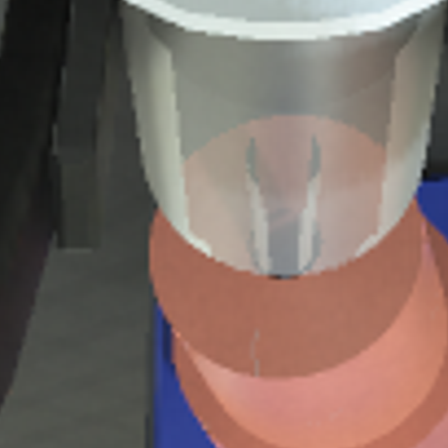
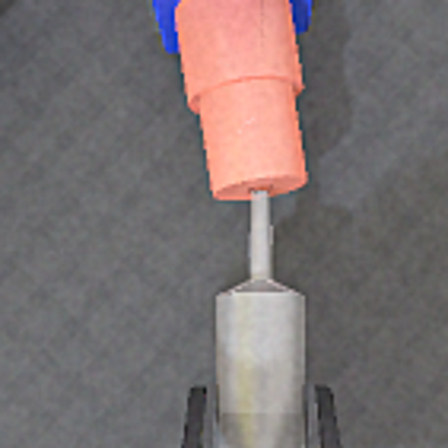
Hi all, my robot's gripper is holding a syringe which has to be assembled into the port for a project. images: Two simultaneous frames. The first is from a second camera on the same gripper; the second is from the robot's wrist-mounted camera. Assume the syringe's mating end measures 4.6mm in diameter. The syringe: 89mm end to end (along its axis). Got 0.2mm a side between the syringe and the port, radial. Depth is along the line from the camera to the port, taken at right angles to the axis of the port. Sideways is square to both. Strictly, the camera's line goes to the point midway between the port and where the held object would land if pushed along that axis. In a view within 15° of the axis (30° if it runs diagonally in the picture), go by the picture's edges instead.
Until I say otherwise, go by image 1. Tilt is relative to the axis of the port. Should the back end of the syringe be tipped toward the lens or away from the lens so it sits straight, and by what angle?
Away from the lens, 4.4°

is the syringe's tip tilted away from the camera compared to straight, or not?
yes

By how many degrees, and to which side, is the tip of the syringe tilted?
7.8° to the left

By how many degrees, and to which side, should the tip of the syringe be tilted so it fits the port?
7.8° to the right

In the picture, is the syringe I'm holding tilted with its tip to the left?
Yes

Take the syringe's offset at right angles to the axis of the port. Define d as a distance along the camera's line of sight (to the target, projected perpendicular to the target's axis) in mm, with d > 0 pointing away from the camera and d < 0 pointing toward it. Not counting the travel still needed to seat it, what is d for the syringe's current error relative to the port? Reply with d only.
-0.9

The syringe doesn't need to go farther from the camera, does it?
Yes, it does.

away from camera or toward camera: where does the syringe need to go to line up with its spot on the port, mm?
away from camera, 0.9 mm
